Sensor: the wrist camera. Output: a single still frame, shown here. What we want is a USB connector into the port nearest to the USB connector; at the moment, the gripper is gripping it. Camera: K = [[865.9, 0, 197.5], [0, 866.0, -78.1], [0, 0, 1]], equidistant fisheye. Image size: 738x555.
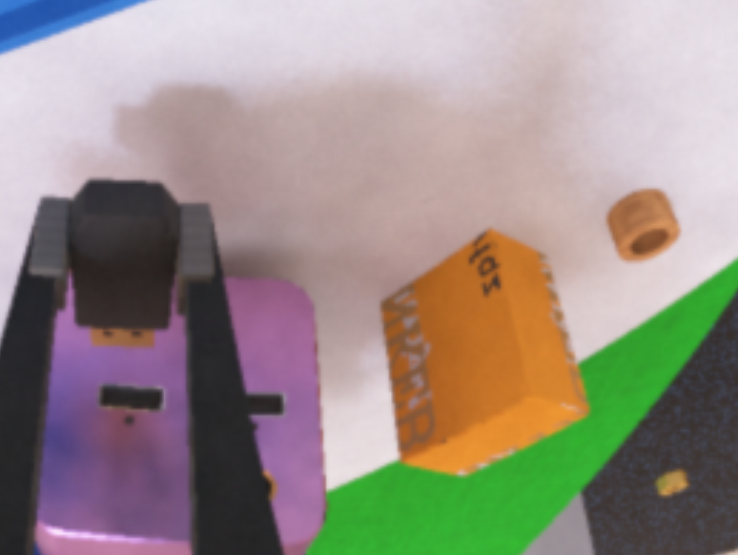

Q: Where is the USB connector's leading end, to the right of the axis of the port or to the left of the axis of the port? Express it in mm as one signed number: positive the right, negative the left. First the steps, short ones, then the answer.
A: Tip at (122,337), port at (131,397)
Gap along the axis ≈ 13.5 mm
Pushed straight in, it lands at (122,368)
Its miss has a component of 8.6 px to the left
Scale that way ≈ 4.96 px/mm
Offset = 8.6 / 4.96 = 1.7 mm
Answer: -1.7
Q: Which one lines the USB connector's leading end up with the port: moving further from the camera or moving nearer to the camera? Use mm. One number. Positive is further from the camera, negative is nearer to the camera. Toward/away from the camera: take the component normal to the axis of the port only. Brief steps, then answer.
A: Tip at (122,337), port at (131,397)
Gap along the axis ≈ 13.5 mm
Pushed straight in, it lands at (122,368)
Its miss has a component of 28.4 px further from the camera
Scale that way ≈ 4.22 px/mm
Offset = 28.4 / 4.22 = 6.7 mm
Answer: -6.7
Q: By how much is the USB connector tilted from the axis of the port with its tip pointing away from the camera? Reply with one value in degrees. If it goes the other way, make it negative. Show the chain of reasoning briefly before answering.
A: Tip at (122,337)
30 mm back along its center line: (123,255)
If it were straight, that would be at (123,249)
The difference has a component of 5.4 px nearer to the camera
At about 4.78 px/mm, that's 5.4 / 4.78 = 1.1 mm
Its tail end leans asin(1.1 / 30) = 2° that way, so its tip points further from the camera
Answer: 2
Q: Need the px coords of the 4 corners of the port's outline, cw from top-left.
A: (100,384), (163,388), (161,410), (98,405)
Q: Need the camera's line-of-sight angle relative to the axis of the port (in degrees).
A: 26
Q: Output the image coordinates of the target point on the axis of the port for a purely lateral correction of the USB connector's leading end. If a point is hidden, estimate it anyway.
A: (131,367)
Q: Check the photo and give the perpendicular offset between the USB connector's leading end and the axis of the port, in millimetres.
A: 7.0
